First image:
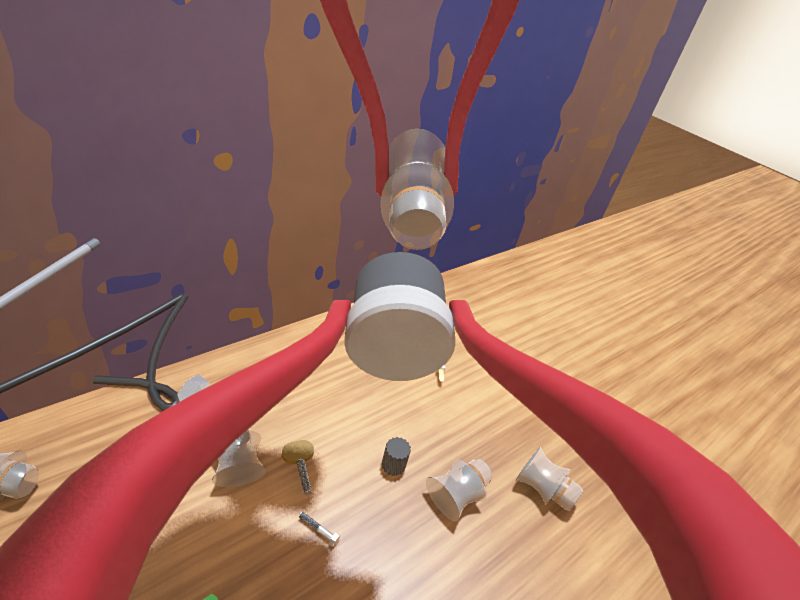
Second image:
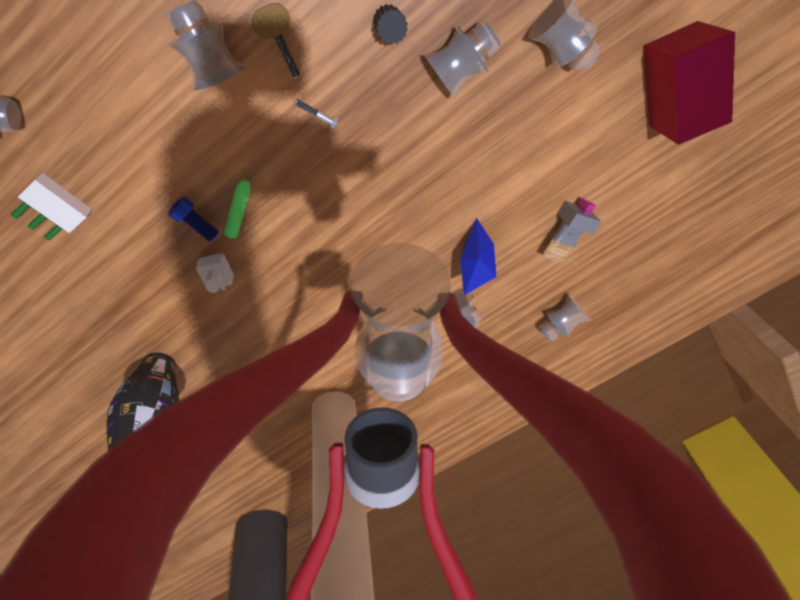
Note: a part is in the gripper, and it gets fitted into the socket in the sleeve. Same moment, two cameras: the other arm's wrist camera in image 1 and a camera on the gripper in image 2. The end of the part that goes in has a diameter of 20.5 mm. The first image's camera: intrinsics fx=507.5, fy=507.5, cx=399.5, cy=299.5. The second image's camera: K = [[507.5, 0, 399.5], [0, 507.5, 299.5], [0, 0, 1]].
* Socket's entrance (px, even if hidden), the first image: (399, 287)
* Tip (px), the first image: (417, 230)
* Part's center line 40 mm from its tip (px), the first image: (416, 172)
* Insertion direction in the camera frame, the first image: [0.00, 0.66, -0.76]
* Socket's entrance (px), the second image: (381, 435)
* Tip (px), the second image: (398, 379)
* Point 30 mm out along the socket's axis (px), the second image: (379, 380)
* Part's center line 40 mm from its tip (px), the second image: (400, 287)
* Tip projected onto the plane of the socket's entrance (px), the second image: (398, 436)
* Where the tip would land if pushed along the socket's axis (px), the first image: (420, 286)
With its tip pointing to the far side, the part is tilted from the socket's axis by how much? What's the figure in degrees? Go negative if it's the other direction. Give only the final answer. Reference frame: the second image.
+3
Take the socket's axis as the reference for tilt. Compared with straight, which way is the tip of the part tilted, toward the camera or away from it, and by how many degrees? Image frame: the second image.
Away from the camera, 3°
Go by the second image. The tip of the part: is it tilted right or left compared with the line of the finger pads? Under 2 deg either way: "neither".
neither
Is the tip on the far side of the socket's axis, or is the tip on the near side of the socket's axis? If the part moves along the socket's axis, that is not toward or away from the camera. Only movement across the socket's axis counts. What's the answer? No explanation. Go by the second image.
Near side
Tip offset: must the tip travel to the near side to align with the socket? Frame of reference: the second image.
No
